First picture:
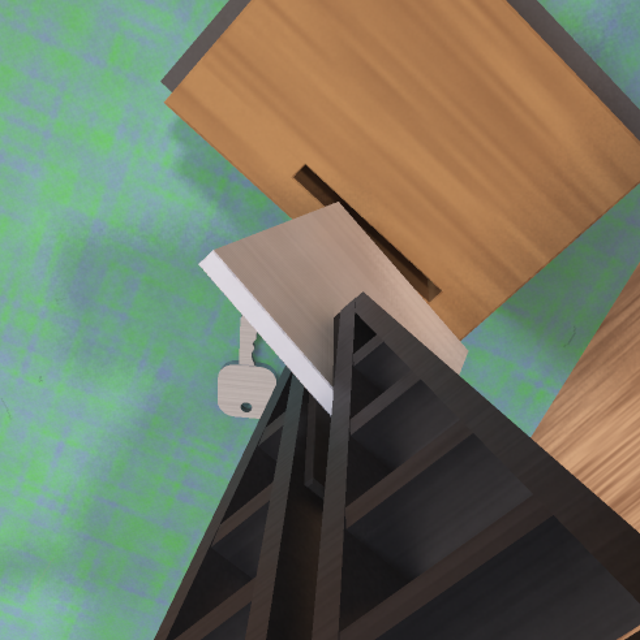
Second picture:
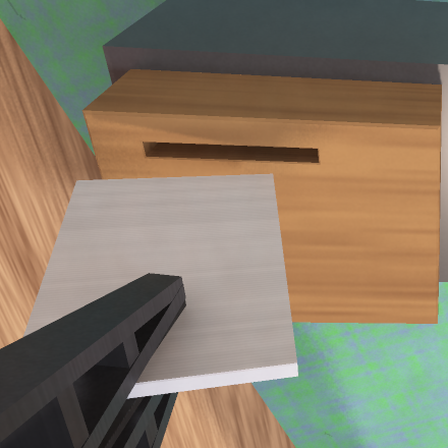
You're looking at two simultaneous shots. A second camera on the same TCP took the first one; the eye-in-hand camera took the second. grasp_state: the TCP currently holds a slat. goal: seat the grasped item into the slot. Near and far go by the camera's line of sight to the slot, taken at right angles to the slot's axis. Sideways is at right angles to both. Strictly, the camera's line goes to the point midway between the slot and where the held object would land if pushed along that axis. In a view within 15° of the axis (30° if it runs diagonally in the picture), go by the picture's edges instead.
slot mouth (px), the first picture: [368, 235]
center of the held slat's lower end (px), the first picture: [398, 280]
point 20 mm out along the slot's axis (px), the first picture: [365, 269]
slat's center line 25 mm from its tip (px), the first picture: [372, 307]
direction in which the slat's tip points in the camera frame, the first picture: [0.24, -0.19, 0.95]
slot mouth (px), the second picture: [232, 153]
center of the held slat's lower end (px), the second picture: [180, 182]
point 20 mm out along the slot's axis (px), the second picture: [207, 193]
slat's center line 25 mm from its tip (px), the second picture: [174, 243]
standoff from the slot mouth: 0.014 m
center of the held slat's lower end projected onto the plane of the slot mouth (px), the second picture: [199, 155]
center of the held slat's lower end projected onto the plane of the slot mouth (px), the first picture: [398, 256]
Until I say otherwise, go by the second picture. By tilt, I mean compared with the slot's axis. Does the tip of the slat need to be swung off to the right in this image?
Yes.
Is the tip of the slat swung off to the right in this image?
No.
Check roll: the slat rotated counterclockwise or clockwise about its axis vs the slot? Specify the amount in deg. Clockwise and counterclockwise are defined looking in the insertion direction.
clockwise, 2.7 degrees
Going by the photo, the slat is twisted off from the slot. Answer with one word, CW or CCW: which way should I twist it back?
CCW
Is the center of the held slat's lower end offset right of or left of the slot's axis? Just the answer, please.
left
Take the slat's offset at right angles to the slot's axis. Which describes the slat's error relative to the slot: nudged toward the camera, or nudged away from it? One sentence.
It's nudged away from the camera.
